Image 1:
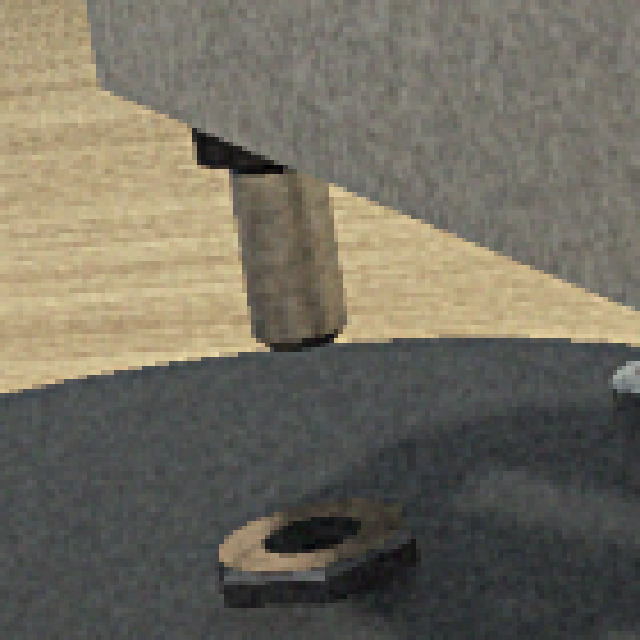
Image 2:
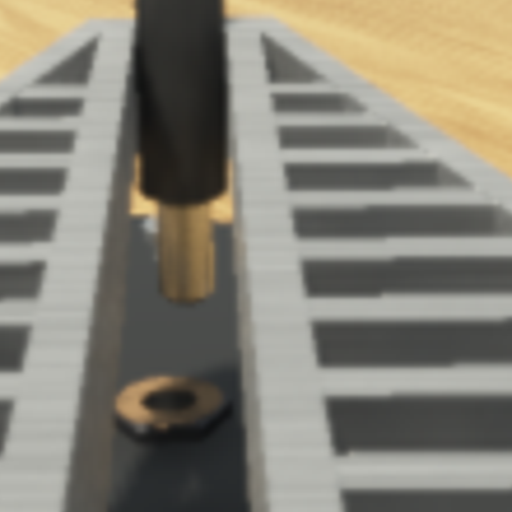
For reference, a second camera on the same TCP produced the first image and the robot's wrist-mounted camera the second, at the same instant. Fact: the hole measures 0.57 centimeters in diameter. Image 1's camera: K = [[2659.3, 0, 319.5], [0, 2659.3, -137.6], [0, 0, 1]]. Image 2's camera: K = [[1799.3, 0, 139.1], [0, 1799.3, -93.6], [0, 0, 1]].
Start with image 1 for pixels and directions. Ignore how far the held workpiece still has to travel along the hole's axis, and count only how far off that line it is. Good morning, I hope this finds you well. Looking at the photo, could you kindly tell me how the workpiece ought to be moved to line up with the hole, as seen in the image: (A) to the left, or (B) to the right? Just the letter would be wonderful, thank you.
A
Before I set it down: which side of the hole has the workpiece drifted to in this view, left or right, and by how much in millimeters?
Right, 2 millimeters
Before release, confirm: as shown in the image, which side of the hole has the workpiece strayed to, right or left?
Right
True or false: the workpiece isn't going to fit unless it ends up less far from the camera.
True
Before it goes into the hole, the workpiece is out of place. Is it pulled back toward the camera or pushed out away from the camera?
Pushed out
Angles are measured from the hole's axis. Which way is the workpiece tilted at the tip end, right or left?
Left
